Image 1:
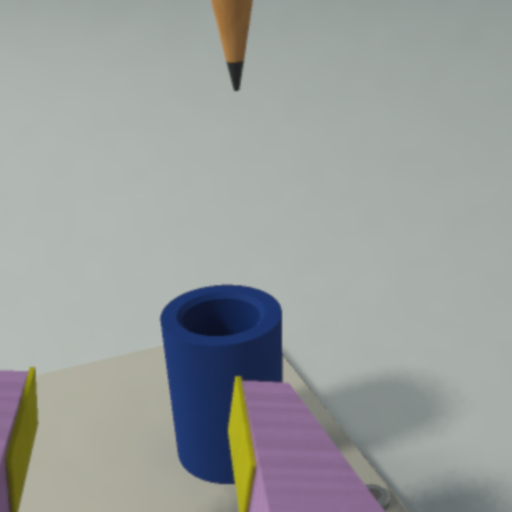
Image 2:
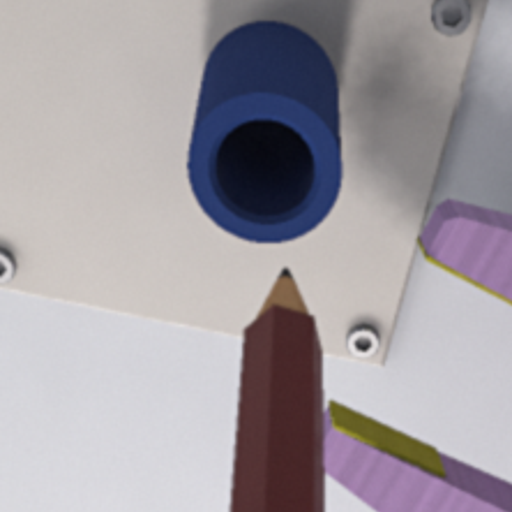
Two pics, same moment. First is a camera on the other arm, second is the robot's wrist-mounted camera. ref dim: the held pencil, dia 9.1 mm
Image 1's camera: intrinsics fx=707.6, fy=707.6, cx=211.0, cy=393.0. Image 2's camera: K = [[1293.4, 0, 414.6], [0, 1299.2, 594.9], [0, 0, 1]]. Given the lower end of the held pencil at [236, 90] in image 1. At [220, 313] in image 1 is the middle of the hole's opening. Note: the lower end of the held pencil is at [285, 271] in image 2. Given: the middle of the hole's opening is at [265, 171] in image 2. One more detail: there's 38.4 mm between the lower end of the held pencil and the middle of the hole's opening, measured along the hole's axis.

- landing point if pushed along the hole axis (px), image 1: [247, 314]

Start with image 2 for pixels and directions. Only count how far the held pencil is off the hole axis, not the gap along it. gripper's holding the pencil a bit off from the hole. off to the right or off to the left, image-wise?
to the right

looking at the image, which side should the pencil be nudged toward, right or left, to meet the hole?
left

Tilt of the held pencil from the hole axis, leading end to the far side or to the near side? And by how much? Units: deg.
0°
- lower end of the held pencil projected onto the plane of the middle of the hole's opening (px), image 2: [289, 147]
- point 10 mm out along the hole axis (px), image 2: [263, 200]
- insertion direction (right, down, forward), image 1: [0.07, 0.81, 0.59]
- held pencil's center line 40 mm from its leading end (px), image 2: [279, 460]
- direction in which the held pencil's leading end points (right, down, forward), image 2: [-0.06, -0.65, 0.76]
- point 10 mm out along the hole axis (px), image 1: [217, 262]
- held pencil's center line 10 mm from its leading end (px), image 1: [233, 15]

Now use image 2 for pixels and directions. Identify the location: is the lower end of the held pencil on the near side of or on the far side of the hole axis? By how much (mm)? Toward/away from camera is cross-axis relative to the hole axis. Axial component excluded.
near side, 3.8 mm

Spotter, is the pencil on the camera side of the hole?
Yes

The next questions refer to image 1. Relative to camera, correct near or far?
Far

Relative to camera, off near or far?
Near
